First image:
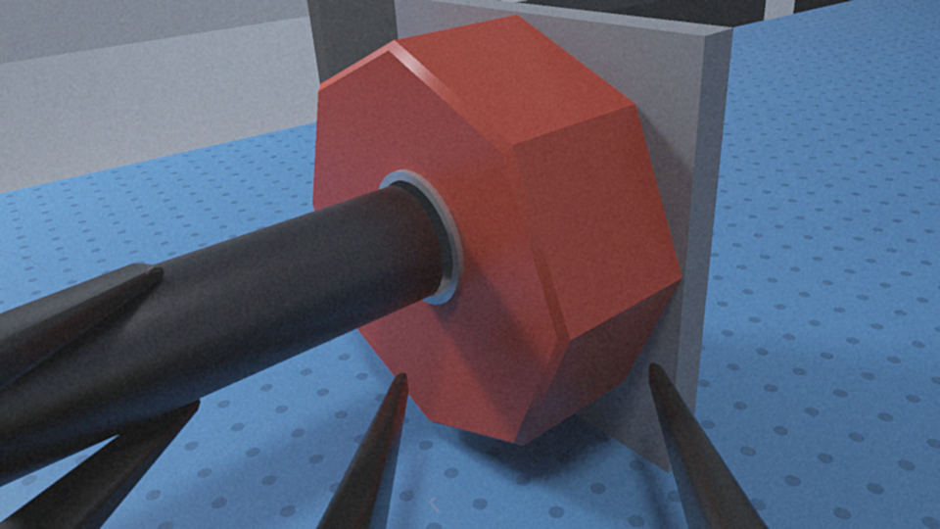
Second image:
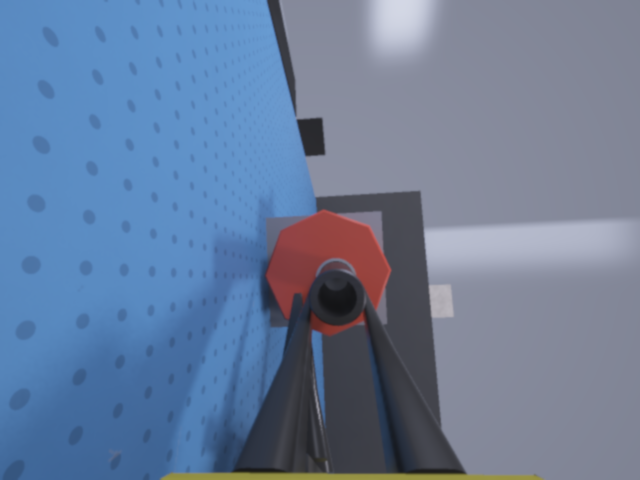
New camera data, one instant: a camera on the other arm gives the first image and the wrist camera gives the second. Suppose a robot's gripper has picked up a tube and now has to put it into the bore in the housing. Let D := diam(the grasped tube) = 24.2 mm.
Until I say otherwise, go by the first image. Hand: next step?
It's lined up and straight, so push it straight in.
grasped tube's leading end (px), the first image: (407, 242)
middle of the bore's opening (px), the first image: (415, 239)
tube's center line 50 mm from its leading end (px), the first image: (165, 336)
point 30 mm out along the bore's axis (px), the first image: (283, 290)
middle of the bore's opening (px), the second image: (336, 278)
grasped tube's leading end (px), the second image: (336, 278)
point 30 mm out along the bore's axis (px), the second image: (336, 283)
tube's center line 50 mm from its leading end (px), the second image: (336, 287)
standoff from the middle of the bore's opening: 2.0 mm
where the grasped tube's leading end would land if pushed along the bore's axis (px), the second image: (336, 278)
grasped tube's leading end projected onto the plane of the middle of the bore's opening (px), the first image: (414, 239)
